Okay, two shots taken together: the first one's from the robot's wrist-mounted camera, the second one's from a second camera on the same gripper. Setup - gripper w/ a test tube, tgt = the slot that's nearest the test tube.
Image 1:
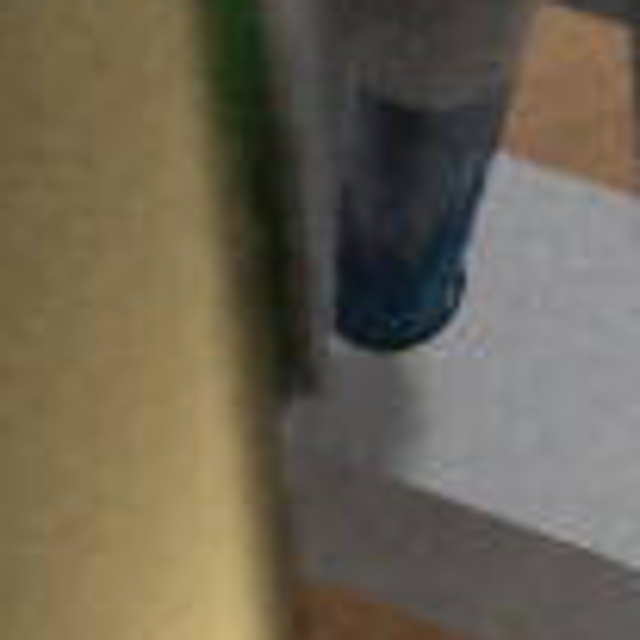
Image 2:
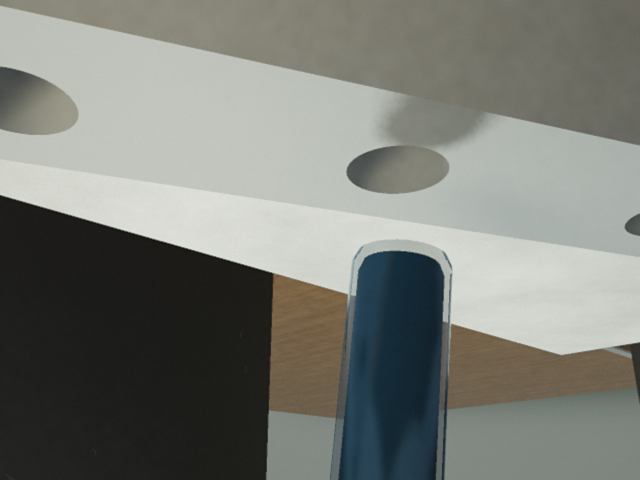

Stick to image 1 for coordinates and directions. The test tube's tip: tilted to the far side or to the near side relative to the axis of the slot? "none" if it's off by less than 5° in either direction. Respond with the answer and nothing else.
none
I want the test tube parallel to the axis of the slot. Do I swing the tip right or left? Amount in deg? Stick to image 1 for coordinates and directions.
Right, 6°
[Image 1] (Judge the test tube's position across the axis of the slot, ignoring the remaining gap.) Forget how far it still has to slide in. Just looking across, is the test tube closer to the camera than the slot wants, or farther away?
closer
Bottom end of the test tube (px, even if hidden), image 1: (384, 275)
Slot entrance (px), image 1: (388, 278)
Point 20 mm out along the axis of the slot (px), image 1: (373, 172)
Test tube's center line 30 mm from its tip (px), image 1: (419, 89)
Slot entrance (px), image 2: (397, 171)
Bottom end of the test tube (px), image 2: (402, 256)
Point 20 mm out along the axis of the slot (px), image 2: (405, 367)
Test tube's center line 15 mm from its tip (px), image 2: (390, 425)
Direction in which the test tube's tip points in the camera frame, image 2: [0.11, -0.92, 0.36]
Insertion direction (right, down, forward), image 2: [0.01, -0.93, 0.37]
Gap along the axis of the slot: 1.0 cm
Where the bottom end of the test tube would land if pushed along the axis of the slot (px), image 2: (398, 155)
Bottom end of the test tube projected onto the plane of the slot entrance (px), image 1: (391, 325)
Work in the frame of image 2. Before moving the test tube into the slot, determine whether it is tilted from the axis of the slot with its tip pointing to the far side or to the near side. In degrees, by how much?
Far side, 1°
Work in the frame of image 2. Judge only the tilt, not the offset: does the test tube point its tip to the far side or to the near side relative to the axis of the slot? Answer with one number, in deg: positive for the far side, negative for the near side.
1
